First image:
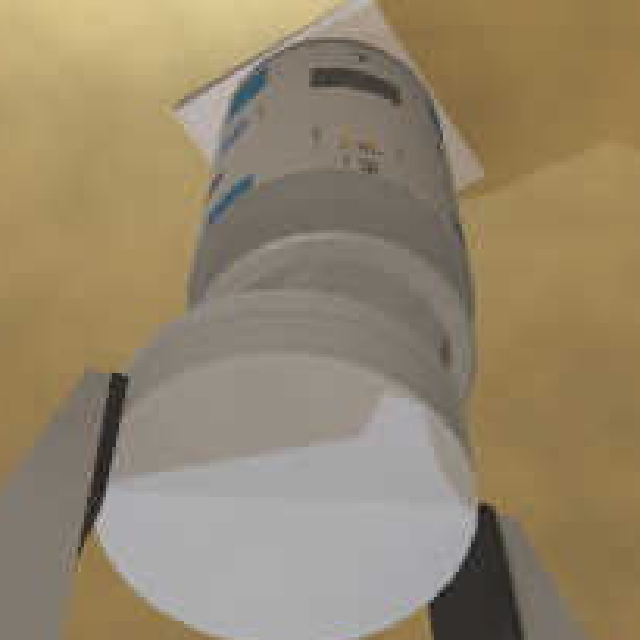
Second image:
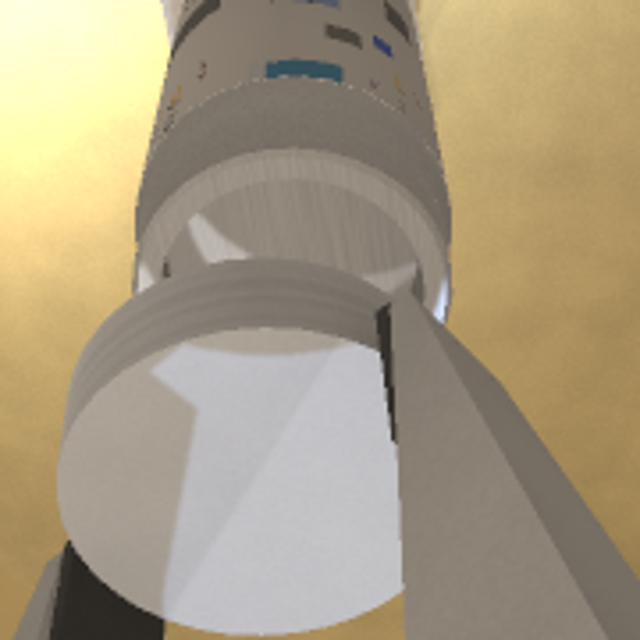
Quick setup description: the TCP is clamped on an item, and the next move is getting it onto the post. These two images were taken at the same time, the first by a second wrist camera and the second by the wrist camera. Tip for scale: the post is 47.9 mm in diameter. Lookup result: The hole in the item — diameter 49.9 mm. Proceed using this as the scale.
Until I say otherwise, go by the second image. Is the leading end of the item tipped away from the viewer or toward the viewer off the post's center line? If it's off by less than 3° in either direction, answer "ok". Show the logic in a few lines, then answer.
If it were straight, the item would be seen about 37° from end-on
It's seen about 39° from end-on
Its back end leans 39 - 37 = 2° away from the viewer, so its leading end points toward the viewer
So: ok
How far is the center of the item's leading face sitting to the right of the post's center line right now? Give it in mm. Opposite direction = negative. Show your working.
Leading end at (259, 420), post at (292, 296)
Gap along the axis ≈ 23.8 mm
Pushed straight on, it lands at (264, 324)
Its miss has a component of 27.0 px to the left
Scale that way ≈ 6.71 px/mm
Offset = 27.0 / 6.71 = 4.0 mm
So: -4.0
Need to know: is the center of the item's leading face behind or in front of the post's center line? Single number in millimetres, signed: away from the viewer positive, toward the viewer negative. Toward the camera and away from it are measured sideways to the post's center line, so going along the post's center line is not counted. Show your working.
The second image: leading end at (259, 420), post at (292, 296)
The first image: leading end at (287, 439), post at (330, 365)
Let g be the gap along the axis, d the offset away from the second image's camera, and s the offset to the right in the second image
s ≈ -4.0 mm
In the second image it looks 16.9 mm out along the axis: 0.53 g + 0.85 d + 0.02 s = 16.9
In the first image it looks -6.3 mm across the axis (right is positive): -0.93 d + 0.37 s = -6.3
Solving: g = 23.7 mm, d = 5.2 mm
So: 5.2
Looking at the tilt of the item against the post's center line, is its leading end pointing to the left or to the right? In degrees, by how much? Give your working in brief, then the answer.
Leading end at (259, 420)
10 mm back along its center line: (261, 467)
If it were straight, that would be at (257, 466)
The difference has a component of 4.6 px to the right
At about 7.69 px/mm, that's 4.6 / 7.69 = 0.6 mm
Its back end leans asin(0.6 / 10) = 3° that way, so its leading end points to the left
So: left, 3°
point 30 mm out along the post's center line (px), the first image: (329, 475)
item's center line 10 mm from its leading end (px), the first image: (284, 484)
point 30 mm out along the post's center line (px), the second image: (290, 418)
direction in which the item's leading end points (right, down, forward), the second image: [-0.03, -0.50, 0.86]
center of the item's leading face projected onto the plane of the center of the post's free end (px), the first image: (291, 355)
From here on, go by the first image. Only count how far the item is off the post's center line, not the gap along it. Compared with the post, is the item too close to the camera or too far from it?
Too close
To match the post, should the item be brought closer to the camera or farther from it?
Farther
